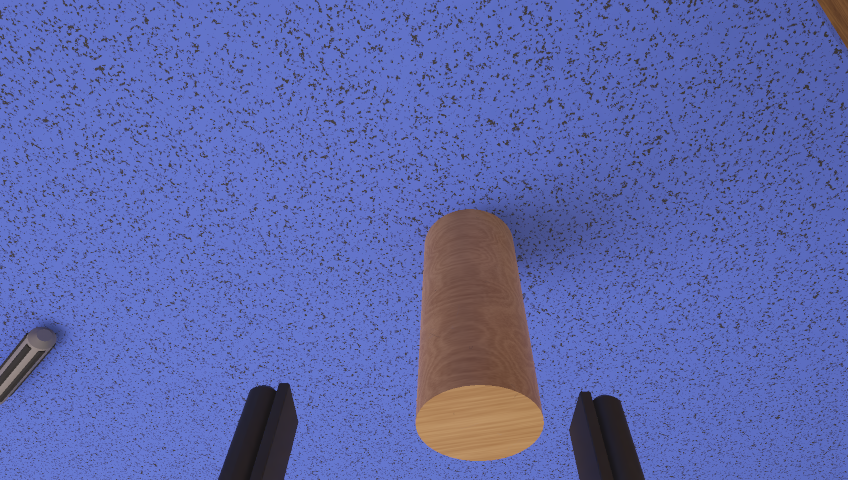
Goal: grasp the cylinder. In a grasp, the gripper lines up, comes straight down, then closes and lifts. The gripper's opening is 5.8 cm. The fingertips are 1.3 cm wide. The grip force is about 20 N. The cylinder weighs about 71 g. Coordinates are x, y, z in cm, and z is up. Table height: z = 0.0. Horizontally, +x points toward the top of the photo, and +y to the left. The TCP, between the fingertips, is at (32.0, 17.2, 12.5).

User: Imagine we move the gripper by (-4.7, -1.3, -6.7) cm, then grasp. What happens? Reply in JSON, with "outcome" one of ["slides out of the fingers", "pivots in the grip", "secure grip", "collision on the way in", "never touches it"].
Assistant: {"outcome": "secure grip"}

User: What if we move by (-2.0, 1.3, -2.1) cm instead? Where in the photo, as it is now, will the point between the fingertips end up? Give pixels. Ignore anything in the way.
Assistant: (383, 383)

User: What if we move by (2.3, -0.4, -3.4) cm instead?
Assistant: (454, 222)
